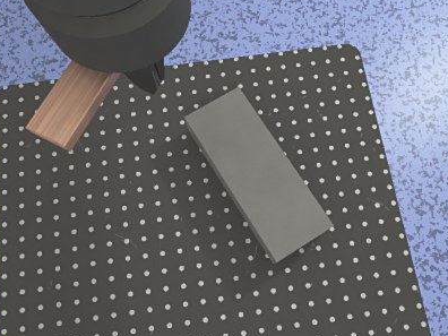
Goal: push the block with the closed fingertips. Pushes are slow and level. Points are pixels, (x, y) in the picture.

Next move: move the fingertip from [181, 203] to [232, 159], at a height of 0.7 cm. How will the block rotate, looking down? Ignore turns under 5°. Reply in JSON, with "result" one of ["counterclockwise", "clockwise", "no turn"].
{"result": "clockwise"}
